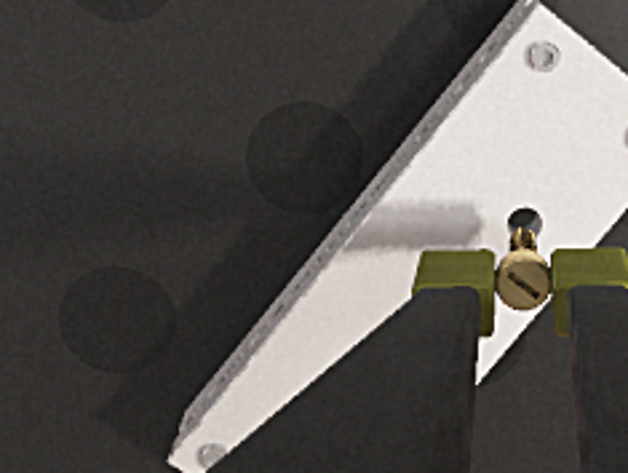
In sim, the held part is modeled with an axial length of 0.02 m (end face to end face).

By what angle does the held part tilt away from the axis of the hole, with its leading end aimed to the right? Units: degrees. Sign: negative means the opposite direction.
+5
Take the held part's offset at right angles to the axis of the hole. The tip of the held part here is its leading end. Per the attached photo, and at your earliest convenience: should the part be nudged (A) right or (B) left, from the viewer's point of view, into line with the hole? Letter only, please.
A
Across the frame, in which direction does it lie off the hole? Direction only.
left
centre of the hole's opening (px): (524, 224)
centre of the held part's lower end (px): (522, 240)
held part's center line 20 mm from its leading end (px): (523, 285)
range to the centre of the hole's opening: 19.5 cm
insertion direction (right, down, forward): [-0.11, -0.27, 0.96]
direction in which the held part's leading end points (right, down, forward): [-0.02, -0.28, 0.96]
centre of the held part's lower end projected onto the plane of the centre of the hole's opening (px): (517, 223)
